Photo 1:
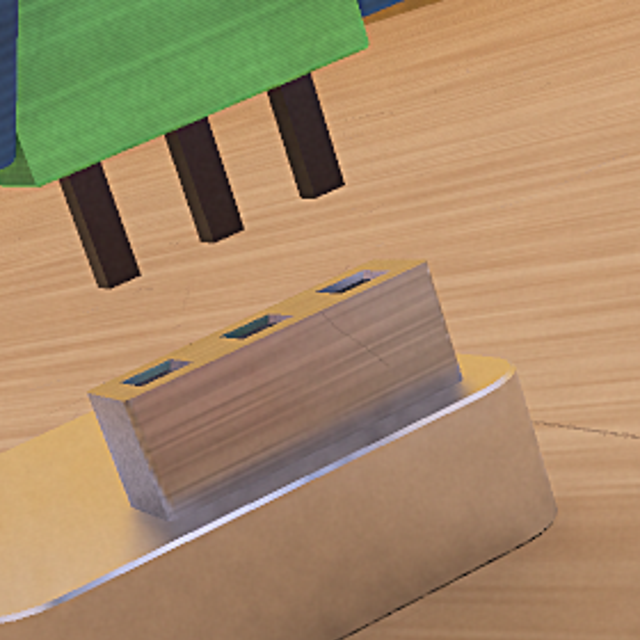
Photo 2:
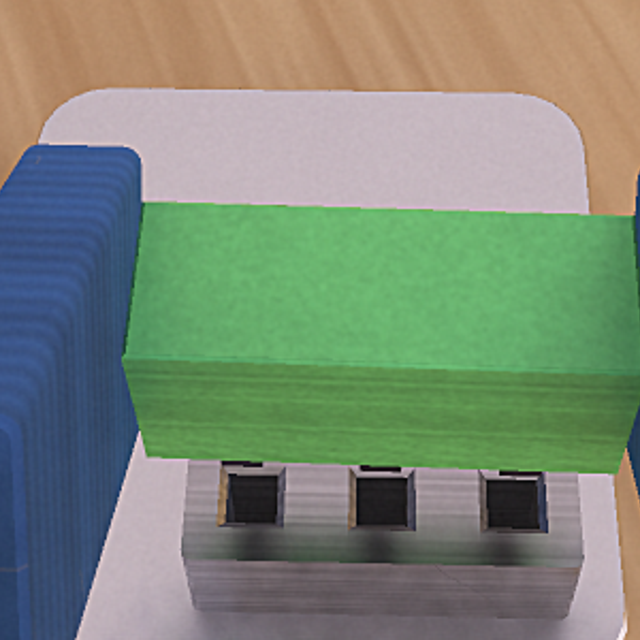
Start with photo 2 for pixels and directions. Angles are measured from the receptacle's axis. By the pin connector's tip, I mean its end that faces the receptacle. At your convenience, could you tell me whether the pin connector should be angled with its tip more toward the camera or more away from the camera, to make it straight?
Toward
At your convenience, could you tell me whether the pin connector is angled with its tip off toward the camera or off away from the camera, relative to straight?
Away
